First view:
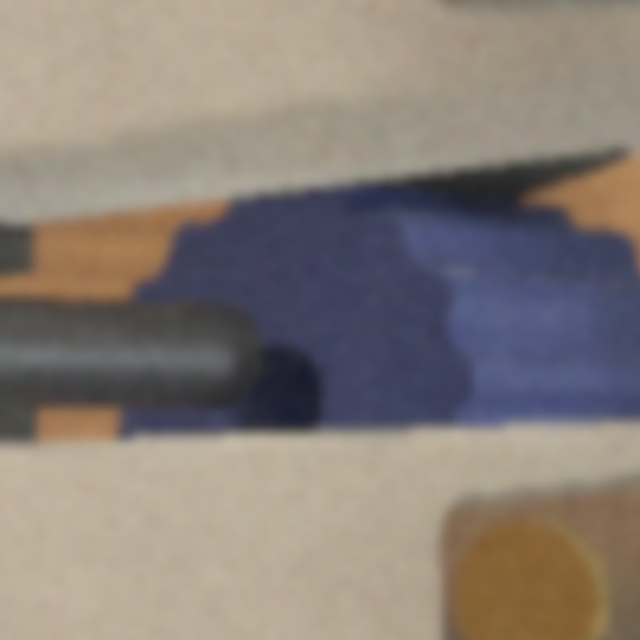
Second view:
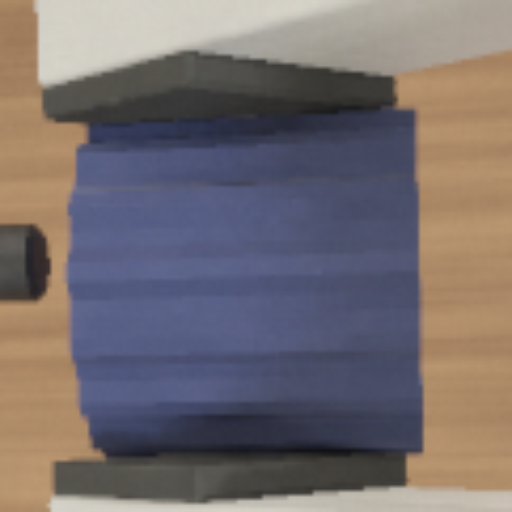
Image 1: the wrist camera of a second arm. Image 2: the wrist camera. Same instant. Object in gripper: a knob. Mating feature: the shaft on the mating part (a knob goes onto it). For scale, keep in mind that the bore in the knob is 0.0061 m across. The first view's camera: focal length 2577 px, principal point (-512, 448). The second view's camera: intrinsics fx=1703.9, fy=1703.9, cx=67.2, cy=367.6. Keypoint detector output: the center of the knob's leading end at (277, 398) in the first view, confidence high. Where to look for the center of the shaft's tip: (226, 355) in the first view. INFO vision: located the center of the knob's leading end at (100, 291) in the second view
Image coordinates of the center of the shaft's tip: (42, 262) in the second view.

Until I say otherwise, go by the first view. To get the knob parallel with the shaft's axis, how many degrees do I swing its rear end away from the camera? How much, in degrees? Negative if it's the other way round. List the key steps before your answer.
Leading end at (277, 398)
20 mm back along its center line: (486, 401)
If it were straight, that would be at (496, 399)
The difference has a component of 9.8 px away from the camera
At about 14.87 px/mm, that's 9.8 / 14.87 = 0.7 mm
Its rear end leans asin(0.7 / 20) = 2° that way, so its leading end points toward the camera
Answer: -2
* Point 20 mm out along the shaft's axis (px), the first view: (452, 360)
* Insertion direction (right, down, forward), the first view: [-0.82, 0.01, -0.57]
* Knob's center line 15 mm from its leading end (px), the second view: (308, 284)
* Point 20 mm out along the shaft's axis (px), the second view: (316, 250)
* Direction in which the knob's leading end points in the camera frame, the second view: [-0.98, 0.02, 0.20]
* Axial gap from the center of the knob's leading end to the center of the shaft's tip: 4.3 mm
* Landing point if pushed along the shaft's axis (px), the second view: (43, 293)
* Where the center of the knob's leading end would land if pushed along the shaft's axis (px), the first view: (226, 397)
